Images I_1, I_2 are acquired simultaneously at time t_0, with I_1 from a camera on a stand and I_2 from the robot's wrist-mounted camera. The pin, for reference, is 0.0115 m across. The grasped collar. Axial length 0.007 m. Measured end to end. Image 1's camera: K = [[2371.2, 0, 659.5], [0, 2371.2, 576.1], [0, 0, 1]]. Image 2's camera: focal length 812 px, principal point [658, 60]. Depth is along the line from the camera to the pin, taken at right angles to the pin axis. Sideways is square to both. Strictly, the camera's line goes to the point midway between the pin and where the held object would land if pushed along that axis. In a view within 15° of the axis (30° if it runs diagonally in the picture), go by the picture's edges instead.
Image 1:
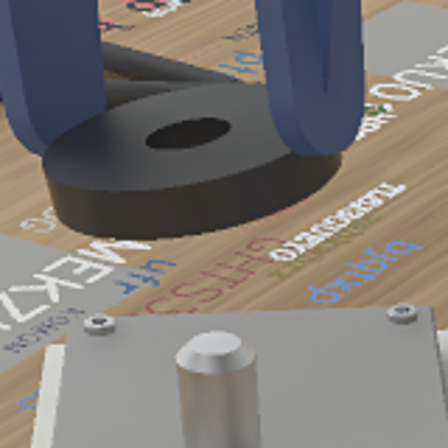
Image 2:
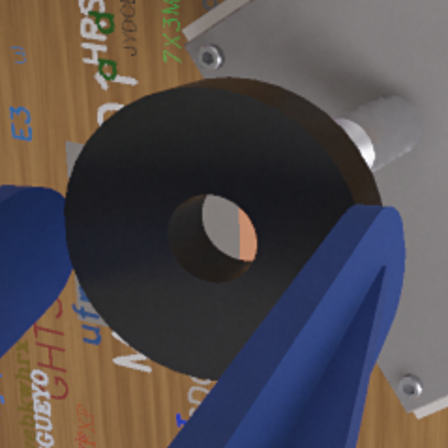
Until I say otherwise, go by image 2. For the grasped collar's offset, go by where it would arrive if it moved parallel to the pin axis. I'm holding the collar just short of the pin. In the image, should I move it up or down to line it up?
up

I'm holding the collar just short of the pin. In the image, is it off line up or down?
down

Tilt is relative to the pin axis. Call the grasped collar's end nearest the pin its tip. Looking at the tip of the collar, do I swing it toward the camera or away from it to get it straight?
Toward
